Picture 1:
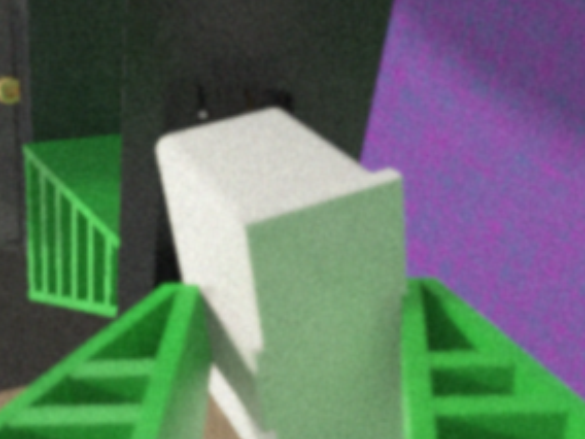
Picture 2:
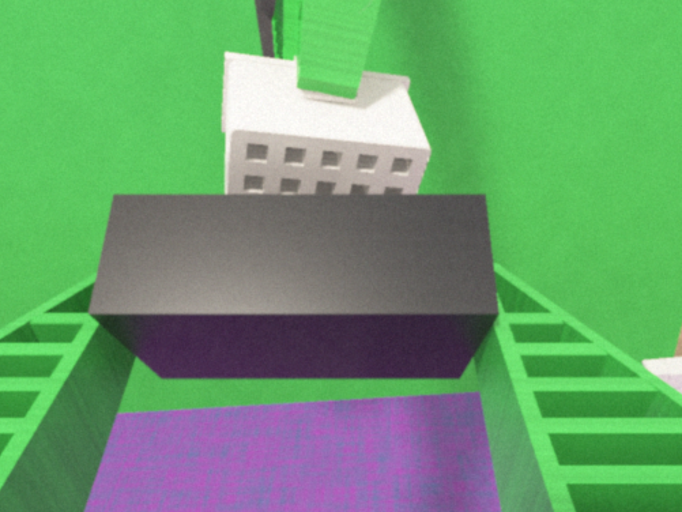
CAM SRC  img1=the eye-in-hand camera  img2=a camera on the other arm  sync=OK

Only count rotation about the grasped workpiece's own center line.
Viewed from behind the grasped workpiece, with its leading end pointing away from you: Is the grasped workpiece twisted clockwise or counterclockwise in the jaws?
counterclockwise

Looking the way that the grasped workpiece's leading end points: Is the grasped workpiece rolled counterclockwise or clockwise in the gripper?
counterclockwise

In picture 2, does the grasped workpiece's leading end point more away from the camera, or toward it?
toward

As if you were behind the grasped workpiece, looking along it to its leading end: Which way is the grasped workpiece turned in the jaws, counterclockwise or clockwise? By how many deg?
counterclockwise, 2°
